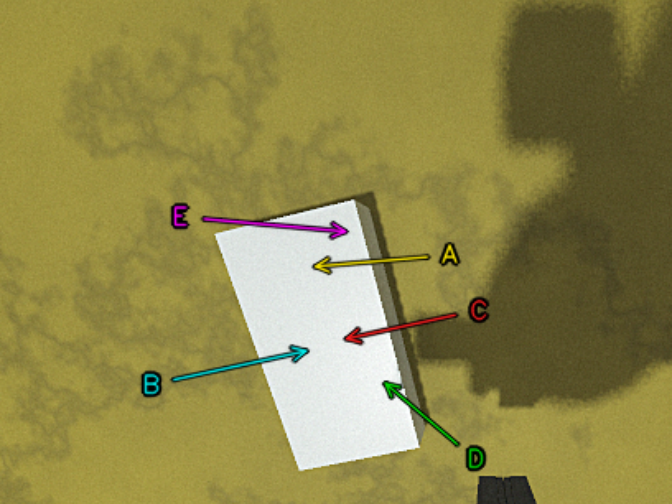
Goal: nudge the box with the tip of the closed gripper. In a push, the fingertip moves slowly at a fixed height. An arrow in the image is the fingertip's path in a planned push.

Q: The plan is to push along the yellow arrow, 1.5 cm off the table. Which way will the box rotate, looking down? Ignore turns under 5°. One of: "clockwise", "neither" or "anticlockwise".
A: anticlockwise
